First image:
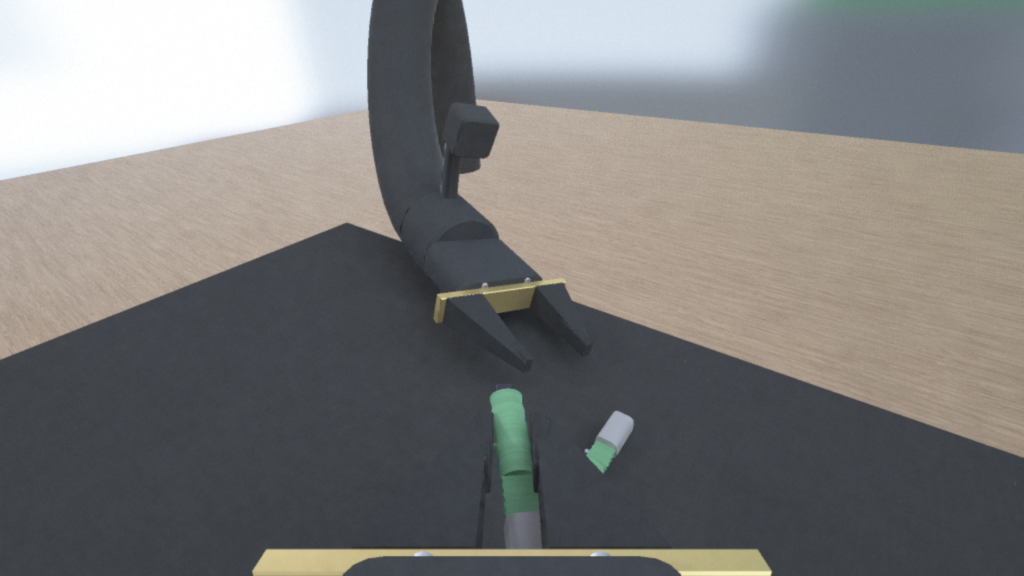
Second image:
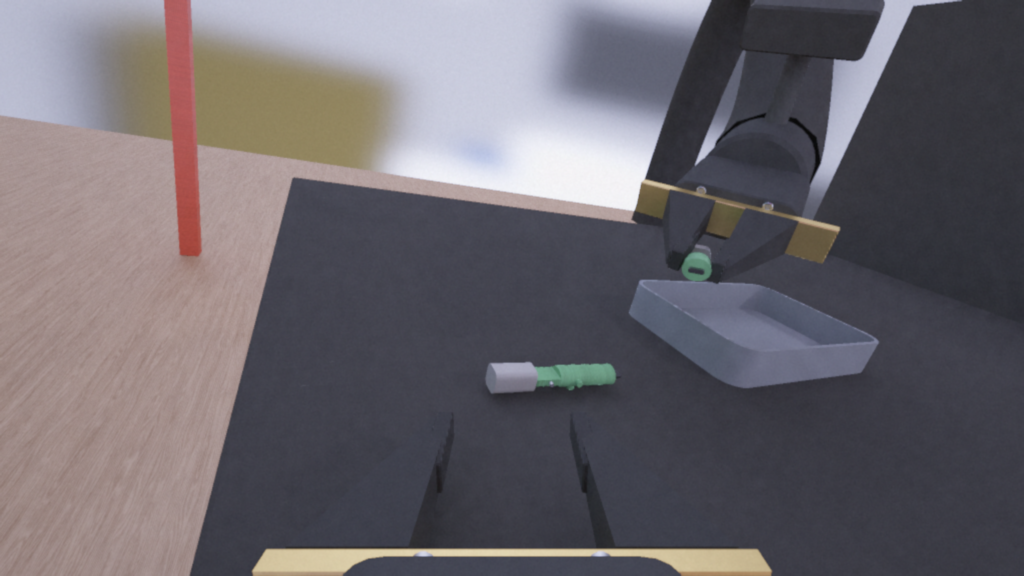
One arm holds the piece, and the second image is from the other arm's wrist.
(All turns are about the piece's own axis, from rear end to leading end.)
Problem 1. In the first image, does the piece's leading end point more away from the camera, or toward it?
Away
